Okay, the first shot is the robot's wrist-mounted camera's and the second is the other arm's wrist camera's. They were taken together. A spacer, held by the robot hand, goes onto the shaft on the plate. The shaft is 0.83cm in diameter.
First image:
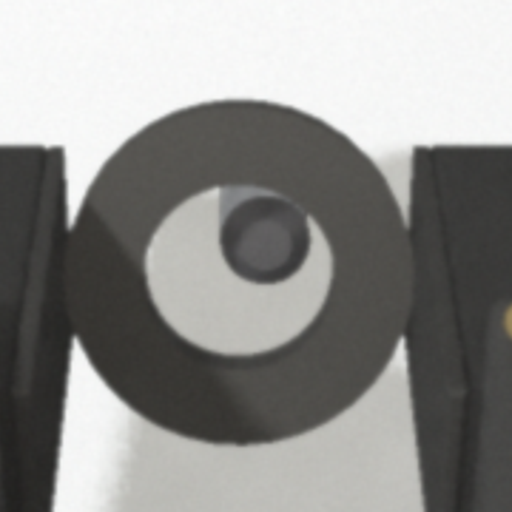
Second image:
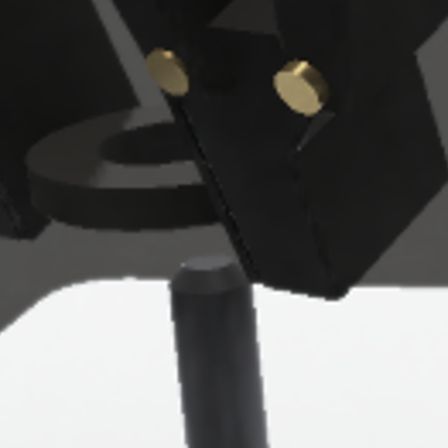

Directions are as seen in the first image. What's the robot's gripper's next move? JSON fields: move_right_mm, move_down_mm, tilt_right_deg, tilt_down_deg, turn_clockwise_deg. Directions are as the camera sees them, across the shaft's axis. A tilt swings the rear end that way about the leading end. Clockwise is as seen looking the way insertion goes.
{"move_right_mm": 2.5, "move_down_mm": 0.1, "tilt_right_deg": 1, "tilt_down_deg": 0, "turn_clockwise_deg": 0}
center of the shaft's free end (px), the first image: (265, 245)
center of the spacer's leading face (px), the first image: (238, 265)
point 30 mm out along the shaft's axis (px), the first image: (275, 343)
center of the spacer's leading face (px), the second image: (182, 184)
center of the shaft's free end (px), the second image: (208, 262)
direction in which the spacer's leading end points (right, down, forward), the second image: [0.06, 0.95, 0.32]
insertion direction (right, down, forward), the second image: [0.05, 0.95, 0.32]
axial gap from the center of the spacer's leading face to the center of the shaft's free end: 7.6 mm
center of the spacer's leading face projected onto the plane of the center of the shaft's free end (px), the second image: (190, 258)
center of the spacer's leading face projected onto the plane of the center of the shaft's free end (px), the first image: (238, 244)
